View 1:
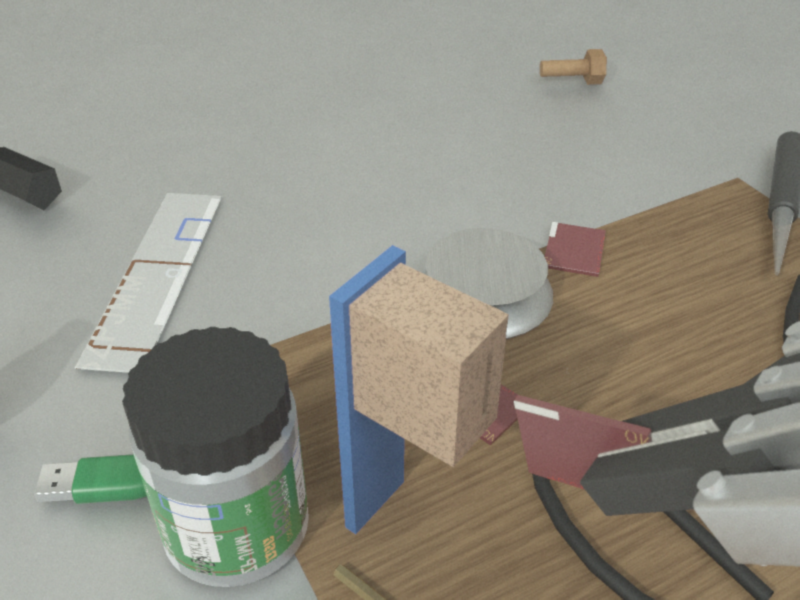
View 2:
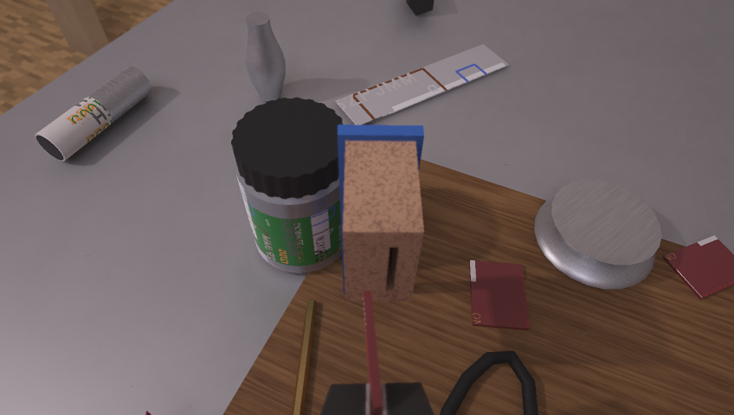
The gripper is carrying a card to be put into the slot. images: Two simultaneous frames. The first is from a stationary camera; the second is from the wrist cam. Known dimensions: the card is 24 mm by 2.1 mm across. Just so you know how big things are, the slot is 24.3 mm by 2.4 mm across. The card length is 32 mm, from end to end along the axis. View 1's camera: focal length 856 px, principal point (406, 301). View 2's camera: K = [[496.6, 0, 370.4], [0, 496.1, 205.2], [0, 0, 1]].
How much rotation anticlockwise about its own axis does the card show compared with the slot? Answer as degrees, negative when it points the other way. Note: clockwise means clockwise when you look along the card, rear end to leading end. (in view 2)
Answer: 2.3
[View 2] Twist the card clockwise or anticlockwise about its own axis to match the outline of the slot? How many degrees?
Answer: 2.3° clockwise
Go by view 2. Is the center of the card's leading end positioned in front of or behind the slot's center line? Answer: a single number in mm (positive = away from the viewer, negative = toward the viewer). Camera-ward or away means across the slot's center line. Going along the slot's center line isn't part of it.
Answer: 1.3
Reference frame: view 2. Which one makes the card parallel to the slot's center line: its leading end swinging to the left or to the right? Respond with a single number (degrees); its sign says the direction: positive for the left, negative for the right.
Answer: -4.1
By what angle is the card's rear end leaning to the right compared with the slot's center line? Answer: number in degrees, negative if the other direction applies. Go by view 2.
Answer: 4.1
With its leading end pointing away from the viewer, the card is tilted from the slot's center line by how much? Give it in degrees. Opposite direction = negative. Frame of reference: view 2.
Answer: 14.6
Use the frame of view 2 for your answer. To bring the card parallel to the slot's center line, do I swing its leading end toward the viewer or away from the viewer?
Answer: Toward
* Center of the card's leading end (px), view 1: (523, 434)
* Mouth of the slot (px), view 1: (487, 386)
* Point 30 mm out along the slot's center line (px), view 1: (595, 443)
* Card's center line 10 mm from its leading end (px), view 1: (561, 445)
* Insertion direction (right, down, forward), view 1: [-0.80, -0.40, 0.44]
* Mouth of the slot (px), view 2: (391, 270)
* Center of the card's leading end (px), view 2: (368, 321)
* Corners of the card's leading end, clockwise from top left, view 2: (362, 290), (371, 289), (373, 348), (365, 349)
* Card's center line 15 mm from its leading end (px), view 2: (372, 369)
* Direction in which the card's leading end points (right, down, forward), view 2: [-0.08, -0.60, 0.79]
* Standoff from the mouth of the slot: 14.6 mm
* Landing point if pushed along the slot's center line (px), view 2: (367, 273)
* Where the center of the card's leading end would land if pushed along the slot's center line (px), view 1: (472, 406)
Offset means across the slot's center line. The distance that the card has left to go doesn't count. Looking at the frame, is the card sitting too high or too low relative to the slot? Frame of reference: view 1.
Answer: Too low
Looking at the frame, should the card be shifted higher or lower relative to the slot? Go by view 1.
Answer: Higher
